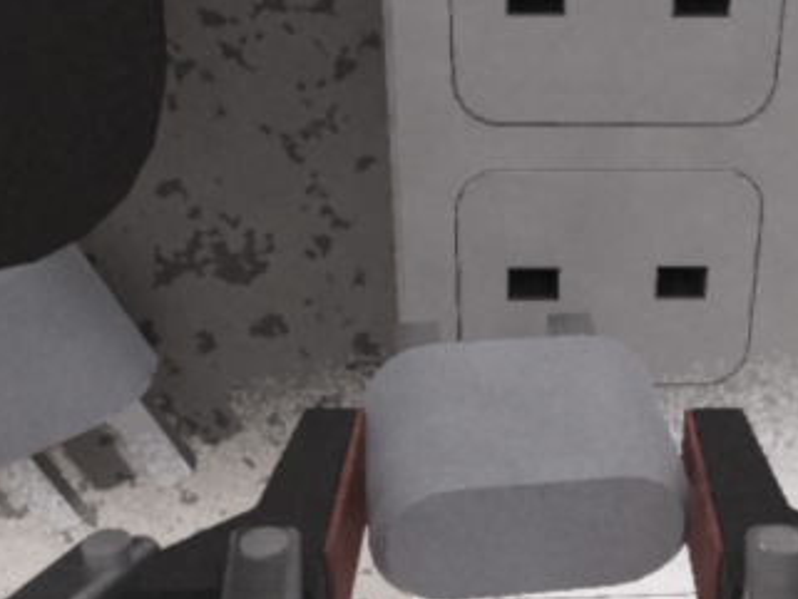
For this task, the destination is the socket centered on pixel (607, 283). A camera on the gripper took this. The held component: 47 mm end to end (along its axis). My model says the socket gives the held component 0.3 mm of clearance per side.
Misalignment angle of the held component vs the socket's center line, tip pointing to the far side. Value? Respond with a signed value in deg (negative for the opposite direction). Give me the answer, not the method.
-3
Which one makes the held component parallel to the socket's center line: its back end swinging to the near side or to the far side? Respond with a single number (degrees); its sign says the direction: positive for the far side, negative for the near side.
-3
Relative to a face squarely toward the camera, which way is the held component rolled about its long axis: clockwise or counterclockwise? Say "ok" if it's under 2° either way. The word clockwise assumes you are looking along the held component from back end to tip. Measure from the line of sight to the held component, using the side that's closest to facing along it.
clockwise
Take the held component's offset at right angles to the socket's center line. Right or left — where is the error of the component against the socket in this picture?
Left
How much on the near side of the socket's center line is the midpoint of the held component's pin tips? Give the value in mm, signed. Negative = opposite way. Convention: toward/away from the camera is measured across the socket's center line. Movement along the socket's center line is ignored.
-3
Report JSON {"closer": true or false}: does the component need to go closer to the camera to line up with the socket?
{"closer": true}
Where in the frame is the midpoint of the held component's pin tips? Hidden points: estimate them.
(492, 327)
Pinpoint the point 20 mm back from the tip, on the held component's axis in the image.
(508, 404)
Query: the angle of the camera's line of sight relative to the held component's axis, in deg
31
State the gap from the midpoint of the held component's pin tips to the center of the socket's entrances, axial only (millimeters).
5
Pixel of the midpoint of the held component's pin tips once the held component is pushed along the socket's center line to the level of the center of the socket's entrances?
(492, 313)
